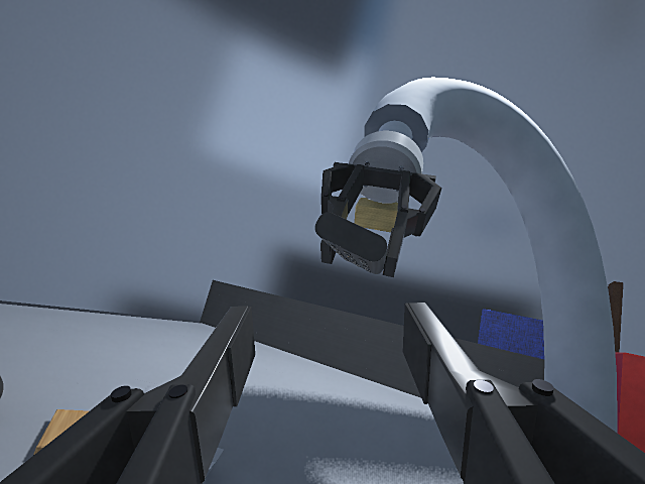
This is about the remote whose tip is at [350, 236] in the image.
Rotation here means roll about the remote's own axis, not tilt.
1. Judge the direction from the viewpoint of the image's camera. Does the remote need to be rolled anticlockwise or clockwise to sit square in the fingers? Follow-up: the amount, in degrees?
14.7° anticlockwise

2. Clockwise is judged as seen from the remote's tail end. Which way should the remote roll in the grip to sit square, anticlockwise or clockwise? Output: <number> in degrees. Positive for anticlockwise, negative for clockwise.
-14.7

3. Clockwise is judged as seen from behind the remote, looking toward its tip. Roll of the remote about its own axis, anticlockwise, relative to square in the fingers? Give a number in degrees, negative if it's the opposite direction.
14.7

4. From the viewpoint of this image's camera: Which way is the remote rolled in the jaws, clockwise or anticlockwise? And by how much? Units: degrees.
14.7° clockwise
